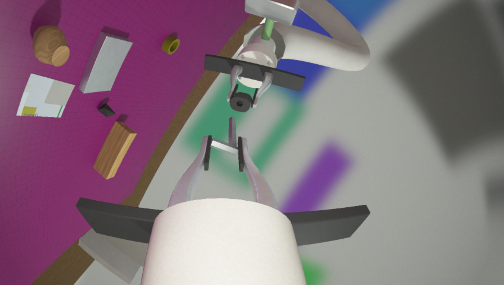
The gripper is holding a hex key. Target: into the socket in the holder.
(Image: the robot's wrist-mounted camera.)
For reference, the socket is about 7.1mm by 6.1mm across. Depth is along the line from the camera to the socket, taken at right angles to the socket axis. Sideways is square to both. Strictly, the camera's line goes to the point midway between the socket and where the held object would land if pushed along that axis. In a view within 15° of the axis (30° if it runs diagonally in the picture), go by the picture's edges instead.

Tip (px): (232, 119)
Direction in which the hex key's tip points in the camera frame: [-0.08, -0.57, 0.82]
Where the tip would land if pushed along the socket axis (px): (239, 106)
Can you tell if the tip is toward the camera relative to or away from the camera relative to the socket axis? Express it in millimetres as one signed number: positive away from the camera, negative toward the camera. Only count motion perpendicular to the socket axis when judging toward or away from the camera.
+3.2
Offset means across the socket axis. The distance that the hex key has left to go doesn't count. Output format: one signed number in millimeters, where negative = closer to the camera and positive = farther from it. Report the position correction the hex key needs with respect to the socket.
-3.2
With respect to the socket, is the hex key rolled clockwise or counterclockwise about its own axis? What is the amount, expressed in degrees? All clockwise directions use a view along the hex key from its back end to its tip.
Can't tell exactly from this view: probably between 50.0° clockwise and 10.0° clockwise. A closer look or another angle would help.
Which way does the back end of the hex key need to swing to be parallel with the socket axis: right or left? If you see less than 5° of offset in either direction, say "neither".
Left
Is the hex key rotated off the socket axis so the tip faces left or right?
Left
